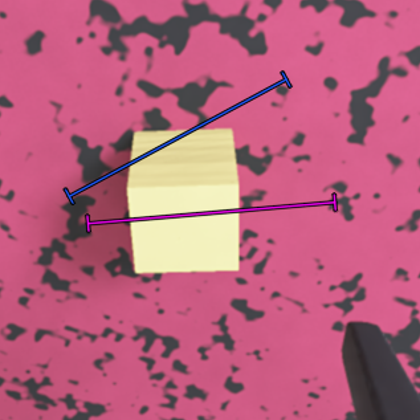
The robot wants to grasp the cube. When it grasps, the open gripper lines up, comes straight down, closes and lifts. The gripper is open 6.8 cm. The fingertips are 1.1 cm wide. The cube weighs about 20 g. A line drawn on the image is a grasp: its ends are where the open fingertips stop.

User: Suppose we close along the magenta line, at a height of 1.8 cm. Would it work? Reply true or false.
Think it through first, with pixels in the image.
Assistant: Open fingertips: [88, 223] and [334, 202]
Way in: clear.
The fingers overlap it by 1.0 cm from their tips.
Width at the pads: 2.8 cm
Once gripped, the pads press on it head-on.
Weight: about 20 g
Center of mass: [185, 199], 0.2 cm horizontally from the middle of where it's gripped
The pads can hold that.
Answer: true
